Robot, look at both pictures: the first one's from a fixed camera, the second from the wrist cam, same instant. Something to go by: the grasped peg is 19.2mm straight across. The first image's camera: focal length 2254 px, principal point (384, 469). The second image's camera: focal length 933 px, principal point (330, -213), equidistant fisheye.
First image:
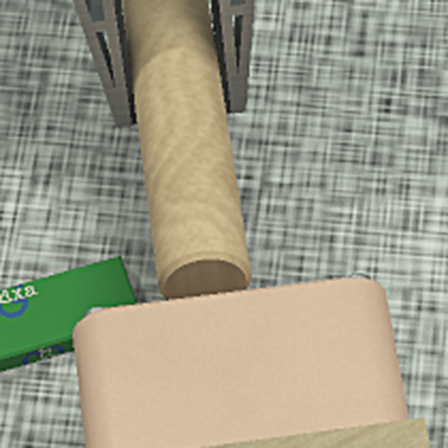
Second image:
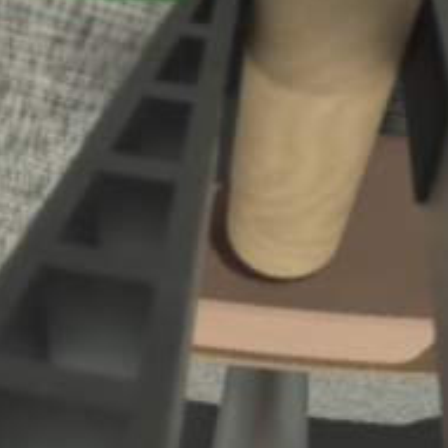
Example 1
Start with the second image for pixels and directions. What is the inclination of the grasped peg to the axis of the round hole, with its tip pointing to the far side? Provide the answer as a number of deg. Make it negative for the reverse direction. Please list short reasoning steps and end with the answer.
If it were straight, the grasped peg would be seen about 19° from end-on
It's seen about 26° from end-on
Its rear end leans 26 - 19 = 7° to the far side, so its tip points to the near side
=> -7
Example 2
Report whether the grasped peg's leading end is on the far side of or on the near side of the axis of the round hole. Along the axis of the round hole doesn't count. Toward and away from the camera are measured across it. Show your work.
The second image: tip at (283, 229), round hole at (273, 220)
The first image: tip at (205, 285), round hole at (205, 338)
Let g be the gap along the axis, d the offset away from the second image's camera, and s the offset to the right in the second image
s ≈ 2.1 mm
In the second image it looks -1.2 mm out along the axis: 0.34 g + 0.94 d - 0.02 s = -1.2
In the first image it looks 10.7 mm out along the axis: 0.87 g - 0.5 d + 0.06 s = 10.7
Solving: g = 9.5 mm, d = -4.7 mm
=> Near side
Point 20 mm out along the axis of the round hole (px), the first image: (194, 255)
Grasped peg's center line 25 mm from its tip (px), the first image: (192, 191)
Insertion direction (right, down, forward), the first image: [0.16, 0.89, -0.44]
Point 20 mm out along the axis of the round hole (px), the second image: (282, 180)
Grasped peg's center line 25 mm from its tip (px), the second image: (299, 159)
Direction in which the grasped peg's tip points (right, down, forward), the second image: [-0.13, 0.79, 0.60]
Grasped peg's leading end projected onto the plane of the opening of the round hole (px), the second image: (279, 245)
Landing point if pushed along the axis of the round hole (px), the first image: (211, 325)
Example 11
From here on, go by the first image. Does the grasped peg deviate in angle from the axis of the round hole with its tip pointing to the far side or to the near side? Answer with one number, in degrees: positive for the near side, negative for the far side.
+6
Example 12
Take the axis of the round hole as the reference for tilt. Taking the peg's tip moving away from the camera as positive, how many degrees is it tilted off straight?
-6°
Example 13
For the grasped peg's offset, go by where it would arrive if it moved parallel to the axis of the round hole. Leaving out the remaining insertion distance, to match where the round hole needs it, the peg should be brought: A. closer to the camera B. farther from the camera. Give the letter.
B
